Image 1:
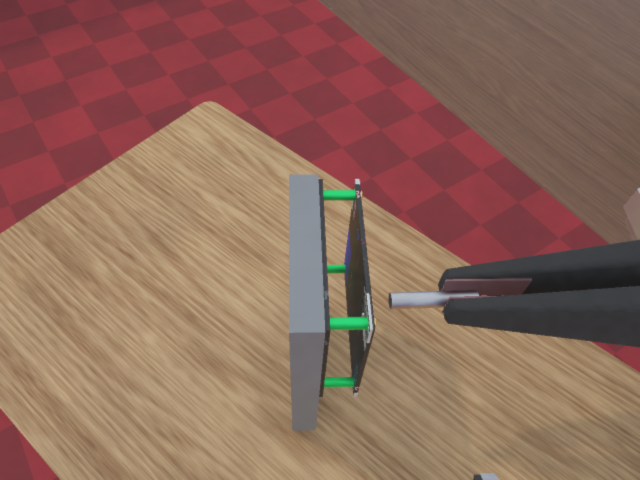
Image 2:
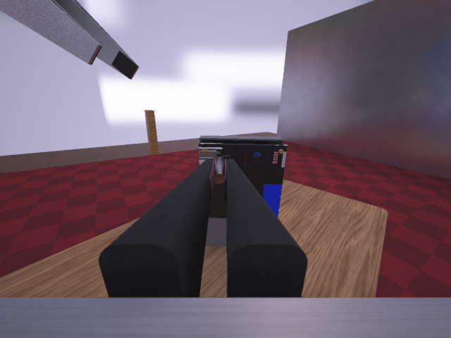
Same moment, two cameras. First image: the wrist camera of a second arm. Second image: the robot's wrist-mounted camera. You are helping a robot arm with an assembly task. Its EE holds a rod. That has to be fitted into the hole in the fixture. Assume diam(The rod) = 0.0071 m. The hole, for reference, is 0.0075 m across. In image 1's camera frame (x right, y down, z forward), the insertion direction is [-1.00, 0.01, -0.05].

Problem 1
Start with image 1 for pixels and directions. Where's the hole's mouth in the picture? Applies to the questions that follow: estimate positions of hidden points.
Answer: [367, 306]
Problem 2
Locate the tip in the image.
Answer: [390, 301]
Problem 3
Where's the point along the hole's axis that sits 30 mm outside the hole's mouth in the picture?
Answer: [437, 305]
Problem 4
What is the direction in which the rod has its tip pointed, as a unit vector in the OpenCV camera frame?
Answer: [-1.00, 0.02, -0.09]
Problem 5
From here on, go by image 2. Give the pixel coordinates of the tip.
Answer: [219, 160]
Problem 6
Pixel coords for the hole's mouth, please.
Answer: [217, 158]
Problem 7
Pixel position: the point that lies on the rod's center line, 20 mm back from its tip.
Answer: [219, 169]
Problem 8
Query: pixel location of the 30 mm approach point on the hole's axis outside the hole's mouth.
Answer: [216, 170]
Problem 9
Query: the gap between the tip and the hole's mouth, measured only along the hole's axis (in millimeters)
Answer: 9.6
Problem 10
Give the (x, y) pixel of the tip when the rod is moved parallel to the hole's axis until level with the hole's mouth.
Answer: [219, 157]
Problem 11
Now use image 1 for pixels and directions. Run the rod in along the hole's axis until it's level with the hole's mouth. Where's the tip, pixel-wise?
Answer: [367, 301]
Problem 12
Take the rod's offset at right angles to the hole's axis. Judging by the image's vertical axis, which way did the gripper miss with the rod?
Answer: Up
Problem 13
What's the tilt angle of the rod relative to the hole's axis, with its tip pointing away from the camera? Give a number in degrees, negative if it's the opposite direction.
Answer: -2
